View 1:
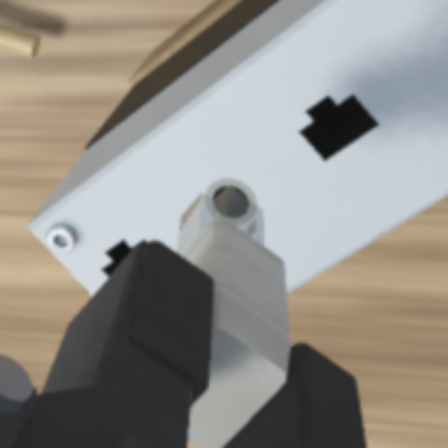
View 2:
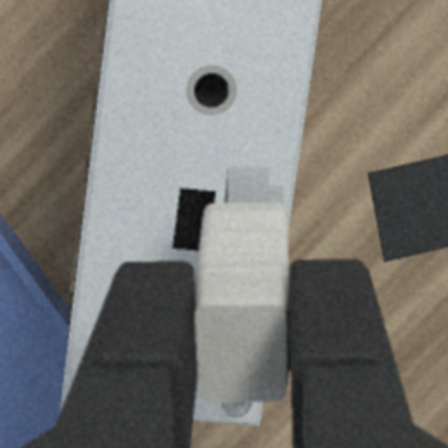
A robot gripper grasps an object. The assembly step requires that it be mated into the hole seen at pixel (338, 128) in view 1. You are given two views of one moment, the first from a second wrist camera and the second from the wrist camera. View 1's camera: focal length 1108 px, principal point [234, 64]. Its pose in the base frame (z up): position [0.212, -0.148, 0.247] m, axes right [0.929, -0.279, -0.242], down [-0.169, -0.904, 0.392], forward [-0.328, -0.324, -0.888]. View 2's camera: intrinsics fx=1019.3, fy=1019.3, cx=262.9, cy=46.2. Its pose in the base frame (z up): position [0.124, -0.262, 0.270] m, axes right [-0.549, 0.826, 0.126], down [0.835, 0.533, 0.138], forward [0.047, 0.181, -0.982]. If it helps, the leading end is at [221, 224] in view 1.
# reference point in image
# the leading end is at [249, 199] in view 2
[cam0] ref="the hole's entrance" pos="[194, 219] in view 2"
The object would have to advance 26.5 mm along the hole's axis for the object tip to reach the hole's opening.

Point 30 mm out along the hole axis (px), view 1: [304, 223]

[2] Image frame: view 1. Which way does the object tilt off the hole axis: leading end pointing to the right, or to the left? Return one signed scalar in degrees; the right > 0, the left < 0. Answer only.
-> -11

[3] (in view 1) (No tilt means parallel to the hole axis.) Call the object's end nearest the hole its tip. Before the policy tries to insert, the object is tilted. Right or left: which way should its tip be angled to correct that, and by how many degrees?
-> Right, 11 degrees
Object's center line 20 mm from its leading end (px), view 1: [217, 297]
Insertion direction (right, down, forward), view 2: [-0.13, -0.14, 0.98]
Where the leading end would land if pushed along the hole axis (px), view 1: [261, 141]

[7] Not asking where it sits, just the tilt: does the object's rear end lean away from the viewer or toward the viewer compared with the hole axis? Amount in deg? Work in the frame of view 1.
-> 8° toward

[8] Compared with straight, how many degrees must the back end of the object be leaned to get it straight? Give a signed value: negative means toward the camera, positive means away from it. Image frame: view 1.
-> +8°

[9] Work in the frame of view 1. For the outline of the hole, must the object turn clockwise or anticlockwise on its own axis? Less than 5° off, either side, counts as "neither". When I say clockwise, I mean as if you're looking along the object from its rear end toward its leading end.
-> Clockwise

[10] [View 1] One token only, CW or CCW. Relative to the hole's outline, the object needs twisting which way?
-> CW

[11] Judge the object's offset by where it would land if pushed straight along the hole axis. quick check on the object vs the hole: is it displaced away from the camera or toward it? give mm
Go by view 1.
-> away from the camera, 8.1 mm
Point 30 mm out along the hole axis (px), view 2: [205, 278]
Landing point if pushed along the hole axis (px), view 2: [233, 158]
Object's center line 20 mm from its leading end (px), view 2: [245, 267]
